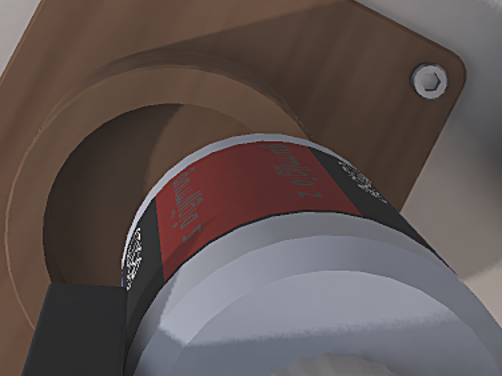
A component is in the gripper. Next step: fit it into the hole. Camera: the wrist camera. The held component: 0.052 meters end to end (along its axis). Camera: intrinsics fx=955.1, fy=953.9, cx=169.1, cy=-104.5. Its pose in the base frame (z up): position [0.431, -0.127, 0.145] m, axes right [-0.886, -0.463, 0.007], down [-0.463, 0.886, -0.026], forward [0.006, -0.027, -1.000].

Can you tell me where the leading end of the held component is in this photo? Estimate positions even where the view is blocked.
(260, 269)
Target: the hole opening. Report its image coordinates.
(173, 234)
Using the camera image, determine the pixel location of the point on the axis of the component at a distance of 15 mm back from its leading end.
(281, 322)
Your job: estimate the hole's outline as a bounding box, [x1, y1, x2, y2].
[43, 103, 303, 365]
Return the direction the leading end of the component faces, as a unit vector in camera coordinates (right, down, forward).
[-0.04, 0.03, 1.00]
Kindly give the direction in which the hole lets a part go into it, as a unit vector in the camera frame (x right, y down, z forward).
[-0.01, 0.03, 1.00]
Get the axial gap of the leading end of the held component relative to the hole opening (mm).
11 mm
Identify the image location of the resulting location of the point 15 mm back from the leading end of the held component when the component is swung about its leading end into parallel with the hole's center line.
(275, 322)
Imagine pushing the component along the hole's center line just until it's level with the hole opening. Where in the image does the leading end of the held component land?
(251, 237)
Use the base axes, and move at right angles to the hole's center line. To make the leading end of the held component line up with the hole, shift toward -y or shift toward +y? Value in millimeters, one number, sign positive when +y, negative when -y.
4
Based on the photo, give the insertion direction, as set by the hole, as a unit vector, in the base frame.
[0.00, 0.00, -1.00]
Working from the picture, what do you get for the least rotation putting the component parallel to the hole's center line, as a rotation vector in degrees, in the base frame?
[-1, 2, 0]
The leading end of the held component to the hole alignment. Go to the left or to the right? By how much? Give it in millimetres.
left, 10 mm
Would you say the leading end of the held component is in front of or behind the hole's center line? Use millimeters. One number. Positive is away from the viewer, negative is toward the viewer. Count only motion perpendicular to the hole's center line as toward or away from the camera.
2
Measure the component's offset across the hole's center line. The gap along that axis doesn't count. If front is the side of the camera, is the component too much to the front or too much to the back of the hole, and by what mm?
Too much to the back, 2 mm.
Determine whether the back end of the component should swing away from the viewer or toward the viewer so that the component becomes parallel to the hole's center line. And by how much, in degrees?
0°
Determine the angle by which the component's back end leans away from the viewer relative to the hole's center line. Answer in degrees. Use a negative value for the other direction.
0
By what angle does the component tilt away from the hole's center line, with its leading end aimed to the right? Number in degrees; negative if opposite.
-2
